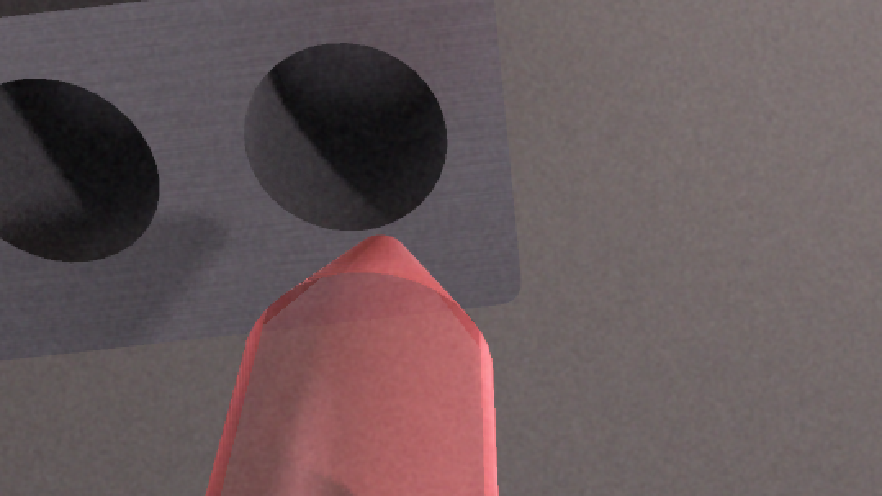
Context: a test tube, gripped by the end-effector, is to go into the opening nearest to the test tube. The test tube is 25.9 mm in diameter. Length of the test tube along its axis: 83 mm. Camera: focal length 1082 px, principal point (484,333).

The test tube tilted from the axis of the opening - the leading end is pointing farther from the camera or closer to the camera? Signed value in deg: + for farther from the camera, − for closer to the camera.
-2

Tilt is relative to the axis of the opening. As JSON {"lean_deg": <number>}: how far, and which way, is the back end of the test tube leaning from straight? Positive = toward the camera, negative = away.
{"lean_deg": -2}

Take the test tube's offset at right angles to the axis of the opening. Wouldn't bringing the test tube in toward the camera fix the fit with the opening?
Yes

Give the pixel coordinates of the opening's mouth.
(346,141)

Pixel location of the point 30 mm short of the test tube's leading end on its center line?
(364,419)

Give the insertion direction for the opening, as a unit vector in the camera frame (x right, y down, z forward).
[-0.05, -0.56, 0.83]

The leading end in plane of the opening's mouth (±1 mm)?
No

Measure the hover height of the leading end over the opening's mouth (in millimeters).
30.3 mm

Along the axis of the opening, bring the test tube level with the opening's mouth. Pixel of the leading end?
(388,153)

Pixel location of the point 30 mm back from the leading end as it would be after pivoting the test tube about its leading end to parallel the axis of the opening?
(371,410)
